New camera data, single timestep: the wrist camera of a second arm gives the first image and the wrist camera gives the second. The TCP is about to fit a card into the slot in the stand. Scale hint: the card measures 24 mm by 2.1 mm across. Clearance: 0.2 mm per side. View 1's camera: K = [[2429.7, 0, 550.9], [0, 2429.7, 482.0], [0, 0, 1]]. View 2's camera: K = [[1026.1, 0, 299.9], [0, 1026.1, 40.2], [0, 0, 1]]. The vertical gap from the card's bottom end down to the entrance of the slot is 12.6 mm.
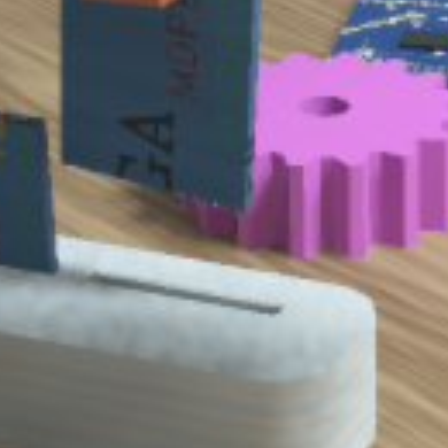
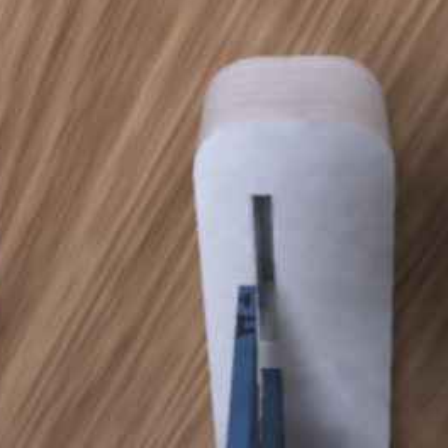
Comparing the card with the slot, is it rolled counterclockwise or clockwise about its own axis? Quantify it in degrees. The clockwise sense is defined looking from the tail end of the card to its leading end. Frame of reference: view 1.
clockwise, 1 degree
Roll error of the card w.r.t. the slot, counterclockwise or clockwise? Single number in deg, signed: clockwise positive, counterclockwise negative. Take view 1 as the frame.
1
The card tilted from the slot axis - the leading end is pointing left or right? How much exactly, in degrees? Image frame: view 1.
left, 4 degrees
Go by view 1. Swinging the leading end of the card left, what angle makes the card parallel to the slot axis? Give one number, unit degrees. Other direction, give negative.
-4
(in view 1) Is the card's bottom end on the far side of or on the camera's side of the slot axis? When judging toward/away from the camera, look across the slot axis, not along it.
far side
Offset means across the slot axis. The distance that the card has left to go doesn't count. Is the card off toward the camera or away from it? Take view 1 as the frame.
away
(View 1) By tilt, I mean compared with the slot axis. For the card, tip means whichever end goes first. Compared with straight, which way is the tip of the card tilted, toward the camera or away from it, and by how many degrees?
Away from the camera, 3°
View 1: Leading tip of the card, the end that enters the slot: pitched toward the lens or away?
Away
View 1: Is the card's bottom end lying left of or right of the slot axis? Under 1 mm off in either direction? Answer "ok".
left
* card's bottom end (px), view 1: (155, 185)
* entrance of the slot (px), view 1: (185, 292)
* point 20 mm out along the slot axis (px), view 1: (176, 137)
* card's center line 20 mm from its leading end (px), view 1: (158, 26)
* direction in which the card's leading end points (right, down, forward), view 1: [-0.11, 0.83, 0.55]
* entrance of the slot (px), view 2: (265, 273)
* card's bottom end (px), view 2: (249, 366)
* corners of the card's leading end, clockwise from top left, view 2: (238, 284), (256, 284), (259, 442), (243, 442)
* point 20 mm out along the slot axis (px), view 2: (260, 387)
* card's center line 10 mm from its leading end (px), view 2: (246, 425)
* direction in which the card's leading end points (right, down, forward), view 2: [-0.01, -0.38, 0.93]
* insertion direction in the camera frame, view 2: [0.00, -0.45, 0.89]
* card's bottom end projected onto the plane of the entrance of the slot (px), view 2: (253, 297)
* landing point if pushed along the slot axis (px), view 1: (161, 280)
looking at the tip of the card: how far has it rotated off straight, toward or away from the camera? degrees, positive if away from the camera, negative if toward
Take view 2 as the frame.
+5°
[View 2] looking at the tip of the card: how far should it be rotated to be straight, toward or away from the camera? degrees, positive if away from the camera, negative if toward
-5°
